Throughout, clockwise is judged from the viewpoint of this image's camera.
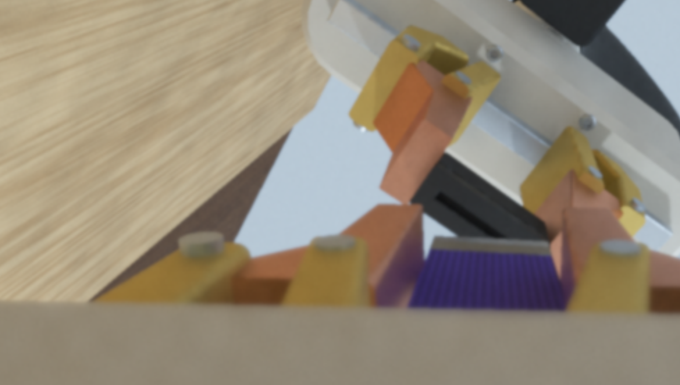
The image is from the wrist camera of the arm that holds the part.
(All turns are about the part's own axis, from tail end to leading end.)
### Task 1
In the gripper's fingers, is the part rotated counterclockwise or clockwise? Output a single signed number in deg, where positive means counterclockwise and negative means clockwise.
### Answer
-3
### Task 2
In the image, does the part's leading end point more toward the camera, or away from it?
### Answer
away
